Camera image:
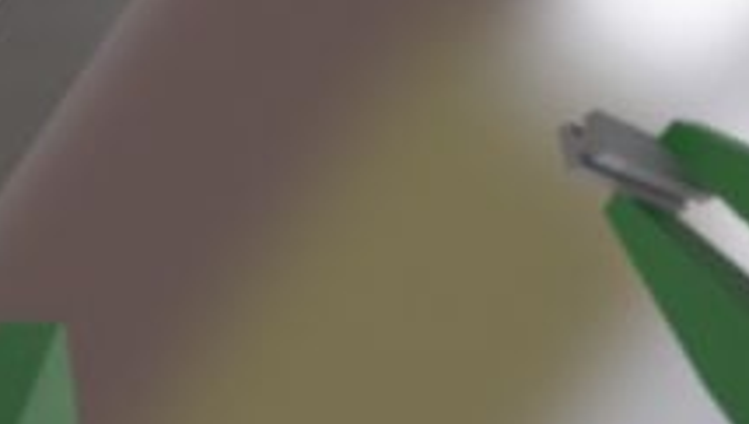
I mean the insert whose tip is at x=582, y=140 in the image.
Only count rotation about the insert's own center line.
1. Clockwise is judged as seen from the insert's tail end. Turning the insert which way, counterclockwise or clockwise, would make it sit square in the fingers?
clockwise
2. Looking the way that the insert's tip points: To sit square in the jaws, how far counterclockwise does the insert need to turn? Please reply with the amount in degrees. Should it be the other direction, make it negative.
-28
